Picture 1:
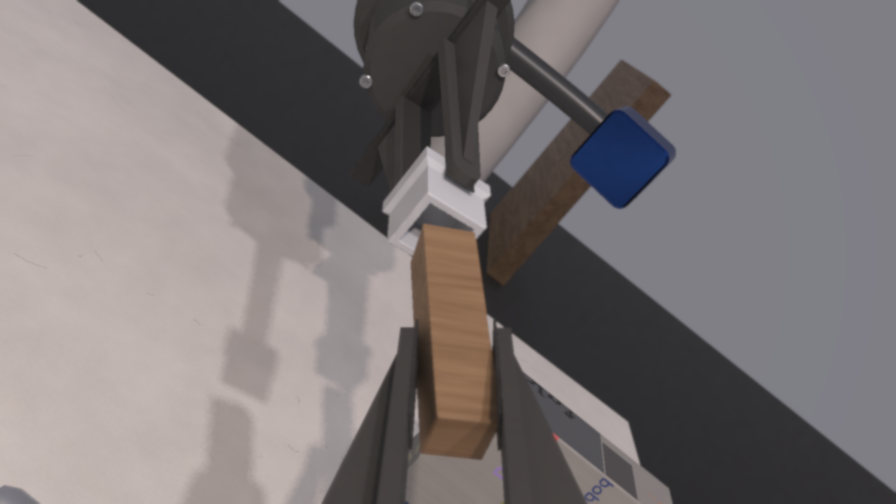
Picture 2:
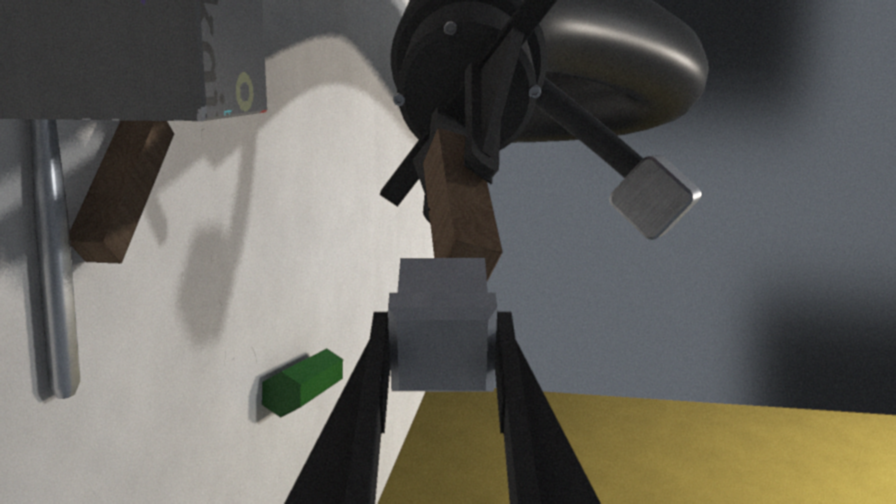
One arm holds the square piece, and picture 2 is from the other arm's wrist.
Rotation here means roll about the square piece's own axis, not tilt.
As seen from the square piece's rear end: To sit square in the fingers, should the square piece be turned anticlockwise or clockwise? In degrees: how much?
16 degrees anticlockwise
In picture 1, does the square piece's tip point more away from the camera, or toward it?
away
